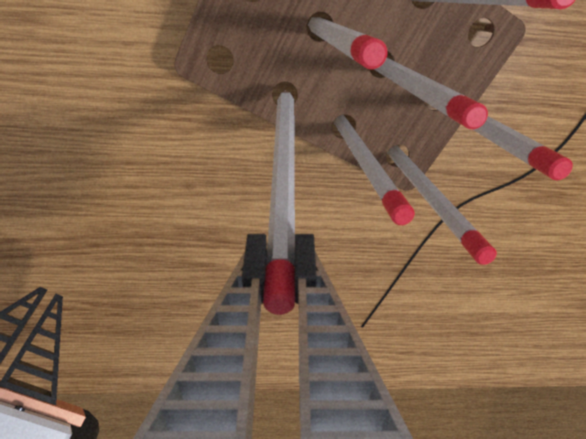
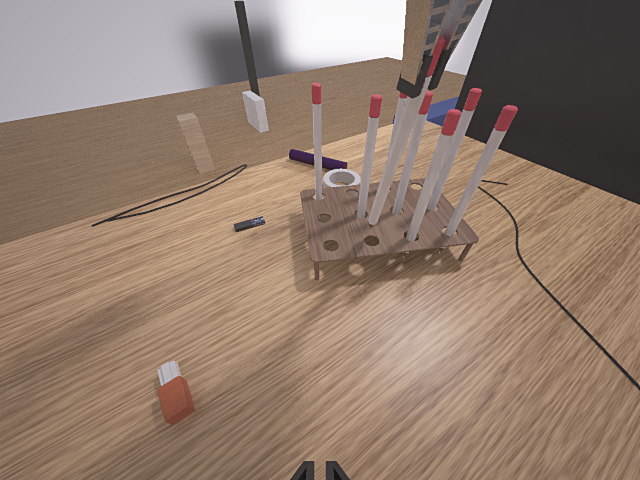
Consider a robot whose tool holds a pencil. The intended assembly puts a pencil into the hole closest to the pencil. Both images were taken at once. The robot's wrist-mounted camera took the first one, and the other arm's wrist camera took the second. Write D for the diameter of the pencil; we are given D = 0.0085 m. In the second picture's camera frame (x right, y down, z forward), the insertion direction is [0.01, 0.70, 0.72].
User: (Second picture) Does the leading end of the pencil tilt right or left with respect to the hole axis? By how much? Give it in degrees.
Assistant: left, 6°
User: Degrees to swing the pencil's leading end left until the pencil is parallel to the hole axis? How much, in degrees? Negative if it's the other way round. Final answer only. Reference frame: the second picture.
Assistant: -6
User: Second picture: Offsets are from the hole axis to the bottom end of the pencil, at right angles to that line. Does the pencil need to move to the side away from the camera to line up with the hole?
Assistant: No
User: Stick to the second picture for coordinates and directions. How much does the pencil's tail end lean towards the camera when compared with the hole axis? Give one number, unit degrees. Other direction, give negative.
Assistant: 10
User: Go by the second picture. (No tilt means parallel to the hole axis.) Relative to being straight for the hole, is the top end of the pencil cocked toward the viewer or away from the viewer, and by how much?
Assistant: Toward the viewer, 10°
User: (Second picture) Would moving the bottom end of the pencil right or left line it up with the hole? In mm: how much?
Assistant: right, 3.7 mm
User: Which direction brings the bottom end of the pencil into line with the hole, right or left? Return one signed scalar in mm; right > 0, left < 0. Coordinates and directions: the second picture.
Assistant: 3.7
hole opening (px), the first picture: [284, 95]
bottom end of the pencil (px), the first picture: [286, 90]
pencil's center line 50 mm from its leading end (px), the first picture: [284, 134]
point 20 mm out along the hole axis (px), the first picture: [287, 103]
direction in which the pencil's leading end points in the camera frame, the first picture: [0.00, -0.63, 0.78]
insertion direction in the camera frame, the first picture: [-0.08, -0.47, 0.88]
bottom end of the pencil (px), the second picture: [369, 228]
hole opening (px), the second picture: [371, 240]
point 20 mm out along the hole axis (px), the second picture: [374, 225]
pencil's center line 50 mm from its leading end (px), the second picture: [382, 191]
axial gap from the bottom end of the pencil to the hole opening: 11.9 mm
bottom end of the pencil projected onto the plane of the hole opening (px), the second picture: [368, 237]
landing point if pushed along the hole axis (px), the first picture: [284, 86]
